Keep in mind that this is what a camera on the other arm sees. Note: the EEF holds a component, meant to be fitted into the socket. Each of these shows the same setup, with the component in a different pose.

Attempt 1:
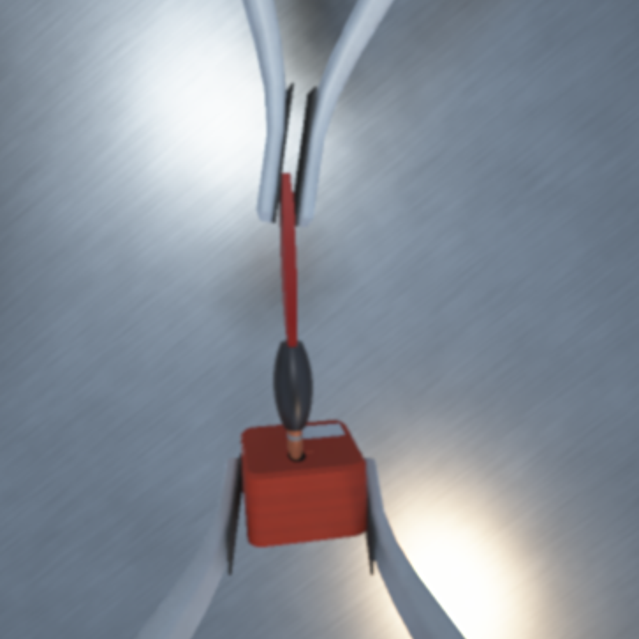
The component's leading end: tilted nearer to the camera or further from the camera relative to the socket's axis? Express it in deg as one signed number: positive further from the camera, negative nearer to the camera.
0
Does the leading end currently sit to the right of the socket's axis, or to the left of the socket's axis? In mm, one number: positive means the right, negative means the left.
-0.3
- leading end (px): [295, 455]
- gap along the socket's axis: 0.2 mm

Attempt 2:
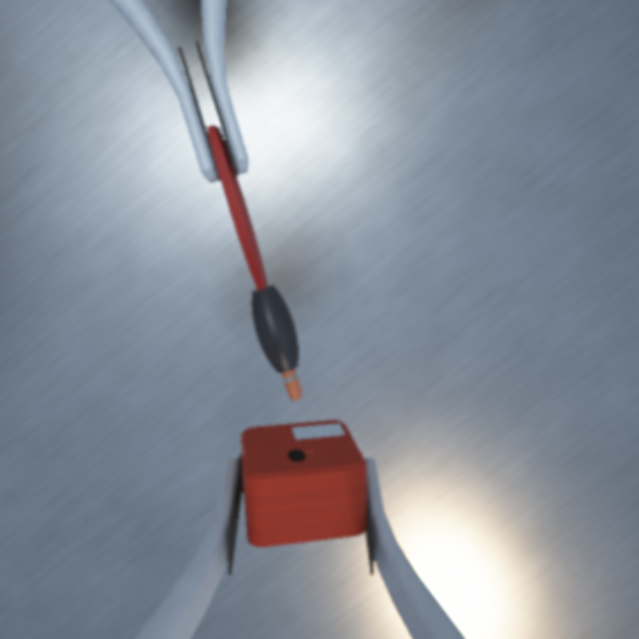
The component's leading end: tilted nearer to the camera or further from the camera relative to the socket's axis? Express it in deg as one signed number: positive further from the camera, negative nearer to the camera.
-5
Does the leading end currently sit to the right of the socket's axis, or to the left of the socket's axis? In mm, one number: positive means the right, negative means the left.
+0.4
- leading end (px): [296, 397]
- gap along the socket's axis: 12.3 mm

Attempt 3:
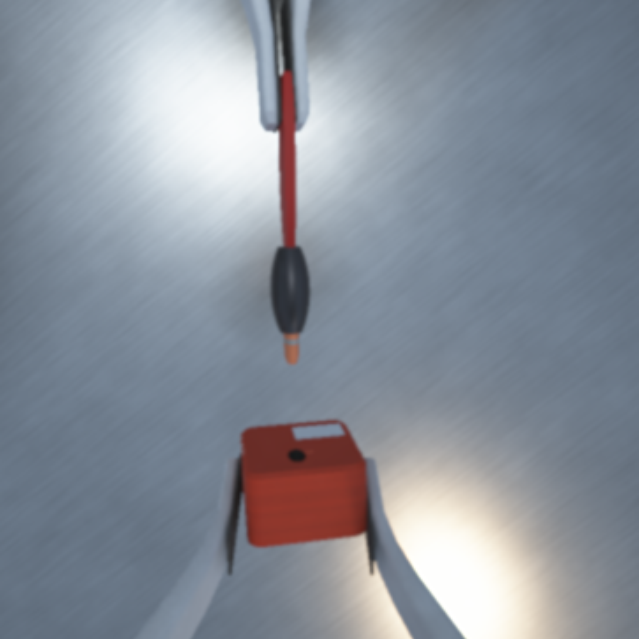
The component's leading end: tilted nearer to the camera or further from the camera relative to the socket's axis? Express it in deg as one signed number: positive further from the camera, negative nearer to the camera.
-3
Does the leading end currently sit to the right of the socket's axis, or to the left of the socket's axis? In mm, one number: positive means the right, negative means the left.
-0.4
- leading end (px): [291, 362]
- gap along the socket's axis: 20.1 mm

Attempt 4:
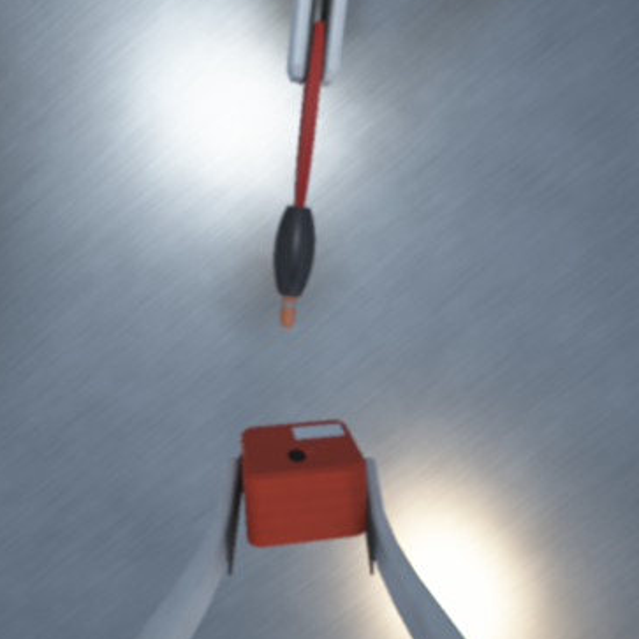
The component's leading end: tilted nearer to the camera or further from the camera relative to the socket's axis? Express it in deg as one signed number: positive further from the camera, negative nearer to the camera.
-1
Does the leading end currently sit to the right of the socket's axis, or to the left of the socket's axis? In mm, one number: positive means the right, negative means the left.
-1.2
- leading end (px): [286, 325]
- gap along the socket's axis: 28.8 mm

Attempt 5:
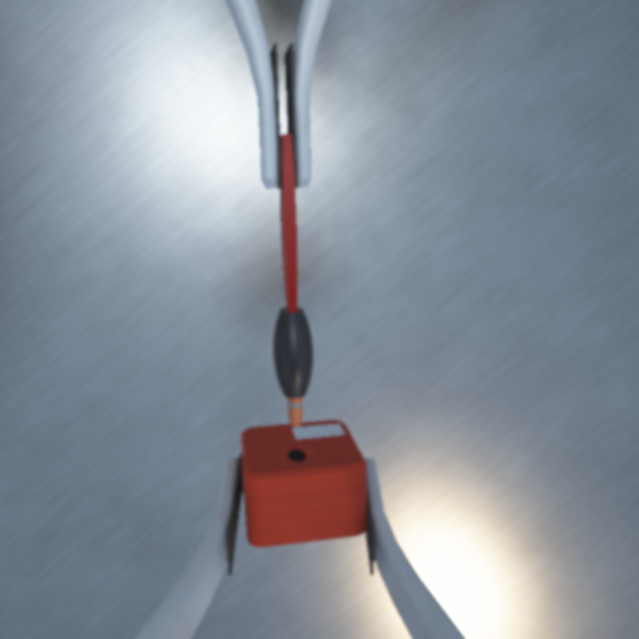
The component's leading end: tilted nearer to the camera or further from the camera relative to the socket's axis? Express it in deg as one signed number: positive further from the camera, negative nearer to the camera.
0
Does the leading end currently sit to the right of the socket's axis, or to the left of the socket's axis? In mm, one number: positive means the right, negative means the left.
0.0
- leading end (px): [295, 423]
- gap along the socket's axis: 7.4 mm

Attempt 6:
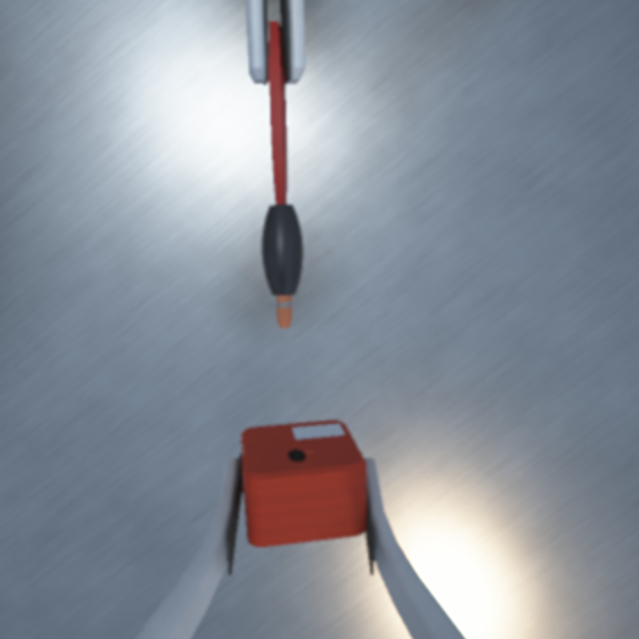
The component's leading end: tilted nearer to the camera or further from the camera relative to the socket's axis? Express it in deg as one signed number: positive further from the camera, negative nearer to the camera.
-5
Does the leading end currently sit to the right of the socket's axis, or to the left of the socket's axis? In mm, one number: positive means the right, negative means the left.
-1.5
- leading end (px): [284, 327]
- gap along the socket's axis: 29.0 mm

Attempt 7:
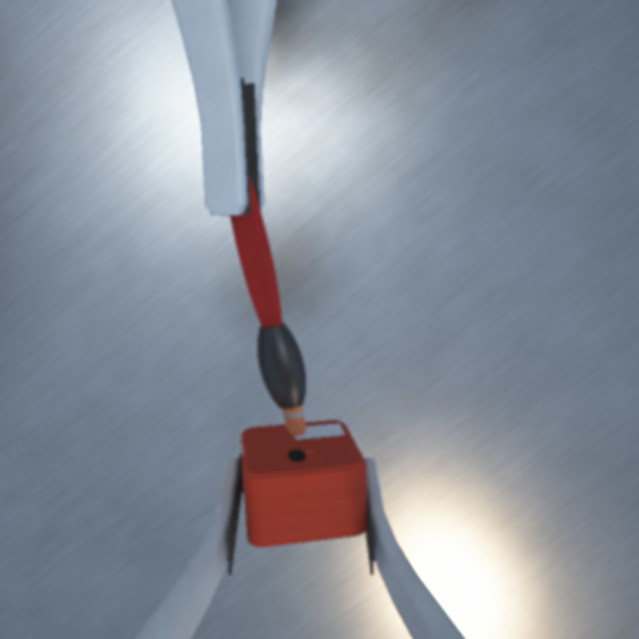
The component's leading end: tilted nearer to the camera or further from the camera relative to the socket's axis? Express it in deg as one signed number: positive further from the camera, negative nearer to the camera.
-3
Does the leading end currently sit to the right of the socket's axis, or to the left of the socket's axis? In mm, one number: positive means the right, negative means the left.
+0.4
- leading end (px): [297, 433]
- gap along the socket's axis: 3.6 mm

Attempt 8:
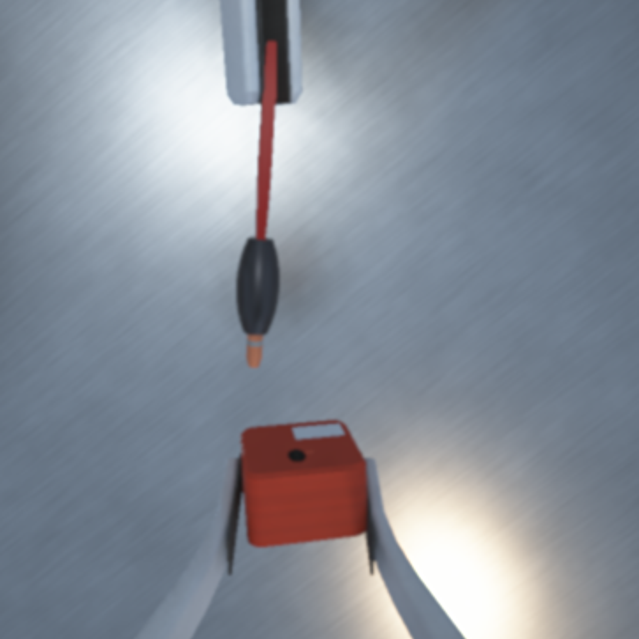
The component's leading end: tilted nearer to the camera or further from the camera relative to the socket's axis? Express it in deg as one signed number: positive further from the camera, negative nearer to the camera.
-1
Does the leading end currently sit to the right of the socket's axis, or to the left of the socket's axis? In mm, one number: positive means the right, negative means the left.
-8.1
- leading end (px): [253, 365]
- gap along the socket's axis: 23.1 mm
